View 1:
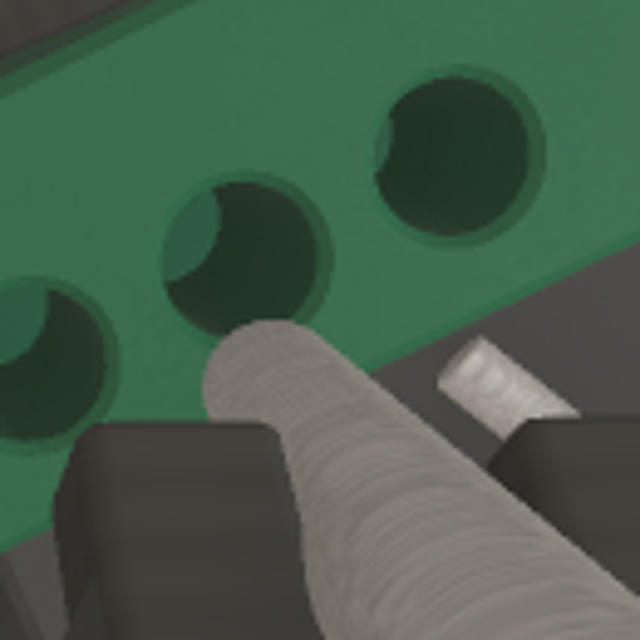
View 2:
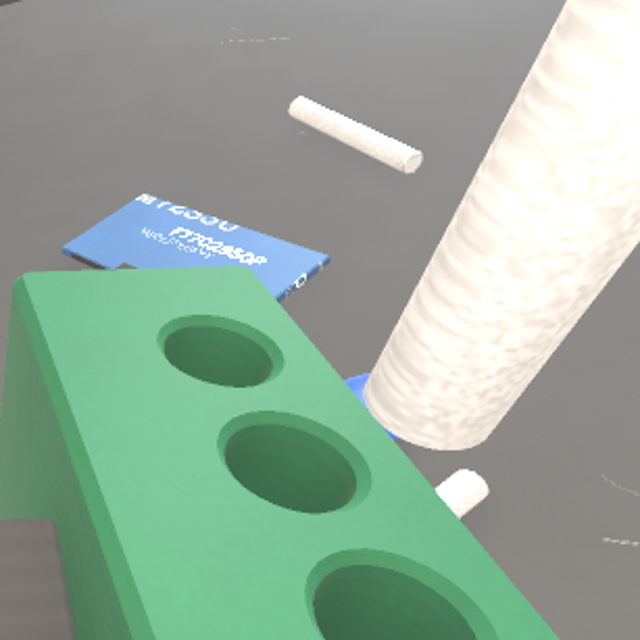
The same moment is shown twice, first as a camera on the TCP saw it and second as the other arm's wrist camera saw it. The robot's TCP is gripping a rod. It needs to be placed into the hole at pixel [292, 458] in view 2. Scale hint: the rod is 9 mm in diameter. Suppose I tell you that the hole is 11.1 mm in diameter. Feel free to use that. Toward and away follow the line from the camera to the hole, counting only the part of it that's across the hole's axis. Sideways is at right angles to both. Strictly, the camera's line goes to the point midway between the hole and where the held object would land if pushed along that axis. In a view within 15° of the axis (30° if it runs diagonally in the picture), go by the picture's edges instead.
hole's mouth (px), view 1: (242, 262)
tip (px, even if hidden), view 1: (272, 387)
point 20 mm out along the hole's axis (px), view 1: (336, 308)
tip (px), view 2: (424, 408)
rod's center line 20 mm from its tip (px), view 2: (581, 164)
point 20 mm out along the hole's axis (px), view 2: (395, 243)
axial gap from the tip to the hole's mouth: 7.7 mm
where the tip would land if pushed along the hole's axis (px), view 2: (381, 479)
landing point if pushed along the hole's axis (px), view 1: (240, 364)
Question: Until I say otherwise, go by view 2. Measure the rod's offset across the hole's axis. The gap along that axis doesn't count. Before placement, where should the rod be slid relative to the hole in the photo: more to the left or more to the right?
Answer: It should be slid more to the left.
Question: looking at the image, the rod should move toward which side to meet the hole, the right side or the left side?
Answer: the left side
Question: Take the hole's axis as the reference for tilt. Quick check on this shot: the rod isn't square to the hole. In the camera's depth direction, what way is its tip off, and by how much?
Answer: Away from the camera, 9°
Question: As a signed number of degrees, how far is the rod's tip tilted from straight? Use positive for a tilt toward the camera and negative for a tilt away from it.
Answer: -9°
